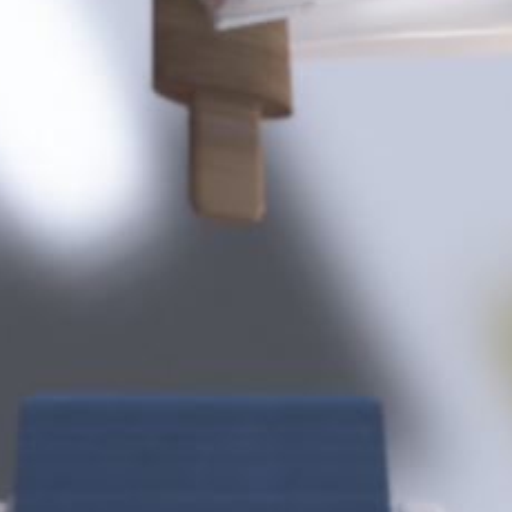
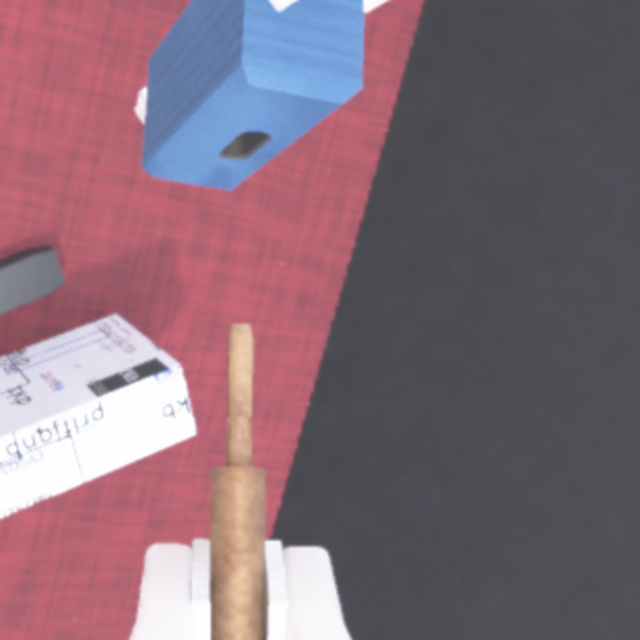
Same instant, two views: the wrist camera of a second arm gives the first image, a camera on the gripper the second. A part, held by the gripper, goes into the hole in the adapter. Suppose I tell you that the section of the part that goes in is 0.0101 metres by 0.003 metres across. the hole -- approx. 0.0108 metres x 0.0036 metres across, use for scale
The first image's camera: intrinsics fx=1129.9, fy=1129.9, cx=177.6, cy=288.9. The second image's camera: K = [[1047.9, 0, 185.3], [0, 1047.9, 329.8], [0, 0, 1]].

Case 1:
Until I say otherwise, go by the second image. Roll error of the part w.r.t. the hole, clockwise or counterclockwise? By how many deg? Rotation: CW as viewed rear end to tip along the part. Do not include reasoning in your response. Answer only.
Counterclockwise, 20.5 degrees

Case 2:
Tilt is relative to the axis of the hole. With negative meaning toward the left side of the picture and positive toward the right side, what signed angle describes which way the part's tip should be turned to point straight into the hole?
+2.2°

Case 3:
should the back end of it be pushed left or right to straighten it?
left

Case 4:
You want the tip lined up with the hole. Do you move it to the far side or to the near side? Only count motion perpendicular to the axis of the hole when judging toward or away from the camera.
Far side

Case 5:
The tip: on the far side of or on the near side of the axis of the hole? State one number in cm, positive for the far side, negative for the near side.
-0.38
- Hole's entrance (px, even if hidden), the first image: (199, 409)
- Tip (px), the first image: (226, 218)
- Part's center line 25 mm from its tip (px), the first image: (222, 55)
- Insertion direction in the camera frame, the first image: [0.00, 0.90, -0.45]
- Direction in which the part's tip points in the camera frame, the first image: [0.01, 0.91, -0.41]
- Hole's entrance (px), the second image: (244, 146)
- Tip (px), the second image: (240, 329)
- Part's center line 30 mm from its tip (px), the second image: (237, 571)
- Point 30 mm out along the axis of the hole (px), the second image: (233, 364)
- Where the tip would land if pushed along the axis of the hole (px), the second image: (249, 135)
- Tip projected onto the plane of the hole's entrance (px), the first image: (231, 412)
